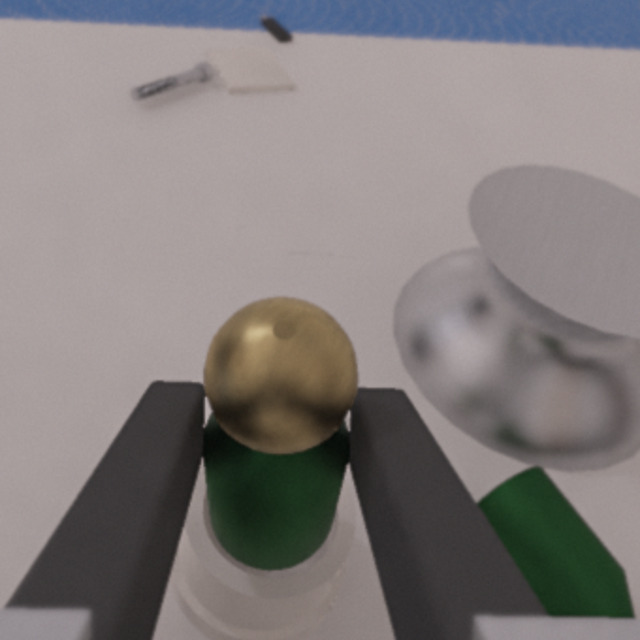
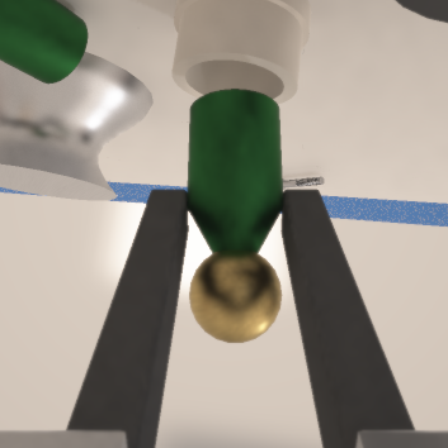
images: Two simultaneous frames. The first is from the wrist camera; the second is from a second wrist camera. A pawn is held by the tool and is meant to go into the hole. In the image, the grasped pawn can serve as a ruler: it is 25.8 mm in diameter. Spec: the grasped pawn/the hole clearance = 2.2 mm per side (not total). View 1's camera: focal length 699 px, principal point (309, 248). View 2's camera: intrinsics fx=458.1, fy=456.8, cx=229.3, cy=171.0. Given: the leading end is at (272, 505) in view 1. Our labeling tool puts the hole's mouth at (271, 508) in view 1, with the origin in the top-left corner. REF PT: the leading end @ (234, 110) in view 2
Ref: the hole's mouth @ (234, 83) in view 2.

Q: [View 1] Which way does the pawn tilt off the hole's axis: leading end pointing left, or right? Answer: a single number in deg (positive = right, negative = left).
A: +5

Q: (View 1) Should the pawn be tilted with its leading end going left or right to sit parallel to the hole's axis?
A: left

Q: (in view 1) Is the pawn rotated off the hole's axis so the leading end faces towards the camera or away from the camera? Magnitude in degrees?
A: away, 8 degrees

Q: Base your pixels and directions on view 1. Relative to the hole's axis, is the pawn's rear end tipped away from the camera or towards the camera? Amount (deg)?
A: towards, 8 degrees

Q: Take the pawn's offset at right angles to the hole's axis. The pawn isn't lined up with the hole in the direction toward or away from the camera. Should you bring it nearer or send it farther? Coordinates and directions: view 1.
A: Farther

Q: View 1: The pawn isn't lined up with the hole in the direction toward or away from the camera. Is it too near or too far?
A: Too near
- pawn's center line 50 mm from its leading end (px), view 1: (281, 378)
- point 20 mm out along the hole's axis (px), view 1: (286, 460)
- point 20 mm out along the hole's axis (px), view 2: (226, 146)
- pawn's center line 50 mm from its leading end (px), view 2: (235, 288)
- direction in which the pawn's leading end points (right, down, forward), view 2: [0.00, -0.94, 0.34]
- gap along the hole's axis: 10.5 mm
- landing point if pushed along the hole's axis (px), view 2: (238, 77)
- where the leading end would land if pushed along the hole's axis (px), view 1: (265, 529)
